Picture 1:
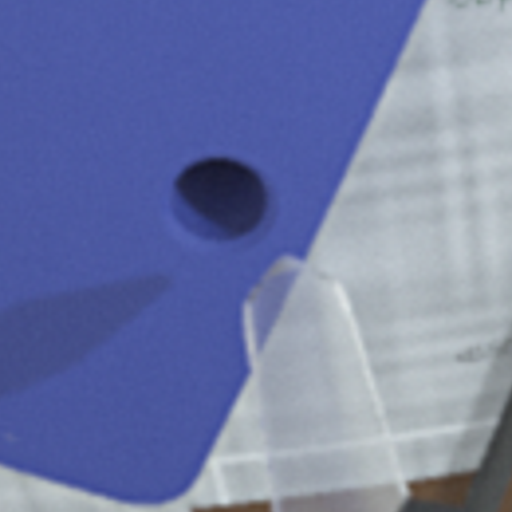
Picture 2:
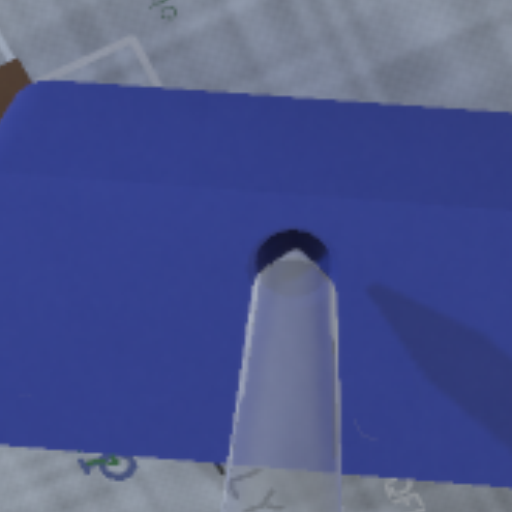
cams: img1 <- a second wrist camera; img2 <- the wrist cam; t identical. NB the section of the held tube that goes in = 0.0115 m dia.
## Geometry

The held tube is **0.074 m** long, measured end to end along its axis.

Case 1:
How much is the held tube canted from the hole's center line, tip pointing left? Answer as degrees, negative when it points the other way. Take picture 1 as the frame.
5

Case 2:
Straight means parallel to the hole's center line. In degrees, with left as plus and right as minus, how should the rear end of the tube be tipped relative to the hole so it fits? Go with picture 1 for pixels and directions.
+5°

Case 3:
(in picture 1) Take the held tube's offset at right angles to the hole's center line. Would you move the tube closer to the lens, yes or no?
Yes

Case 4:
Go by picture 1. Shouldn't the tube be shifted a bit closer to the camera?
Yes

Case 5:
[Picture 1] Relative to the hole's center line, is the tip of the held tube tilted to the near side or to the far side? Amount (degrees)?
3 deg to the far side

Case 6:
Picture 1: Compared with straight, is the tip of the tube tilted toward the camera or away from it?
The tip is tilted 3° away from the camera.

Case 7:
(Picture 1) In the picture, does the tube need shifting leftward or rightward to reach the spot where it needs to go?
It needs shifting leftward.

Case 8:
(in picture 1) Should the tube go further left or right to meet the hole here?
left
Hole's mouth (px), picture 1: (218, 205)
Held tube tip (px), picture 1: (286, 267)
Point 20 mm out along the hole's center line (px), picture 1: (214, 297)
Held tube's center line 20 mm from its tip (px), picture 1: (307, 362)
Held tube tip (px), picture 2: (296, 259)
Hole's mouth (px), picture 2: (293, 268)
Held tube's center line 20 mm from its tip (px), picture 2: (291, 340)
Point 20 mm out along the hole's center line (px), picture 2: (299, 352)
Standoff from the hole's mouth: 10.4 mm
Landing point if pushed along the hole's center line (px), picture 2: (293, 221)
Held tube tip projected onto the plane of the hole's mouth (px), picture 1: (283, 221)
